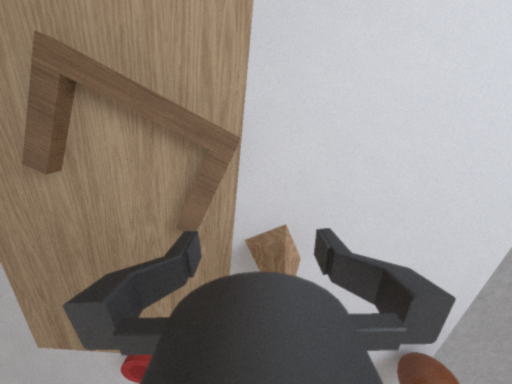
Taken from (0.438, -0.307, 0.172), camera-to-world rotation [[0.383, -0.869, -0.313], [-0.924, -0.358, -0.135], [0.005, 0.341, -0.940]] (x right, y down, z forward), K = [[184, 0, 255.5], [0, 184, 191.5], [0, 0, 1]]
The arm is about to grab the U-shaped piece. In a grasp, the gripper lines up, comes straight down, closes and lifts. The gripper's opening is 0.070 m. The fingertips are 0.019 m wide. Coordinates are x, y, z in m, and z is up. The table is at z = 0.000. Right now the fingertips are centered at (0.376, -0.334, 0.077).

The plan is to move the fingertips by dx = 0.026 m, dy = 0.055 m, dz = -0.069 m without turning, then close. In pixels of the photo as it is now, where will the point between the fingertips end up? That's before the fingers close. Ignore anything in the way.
(209, 152)

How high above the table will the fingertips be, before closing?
0.008 m

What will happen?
It's held firmly, and lifts cleanly.
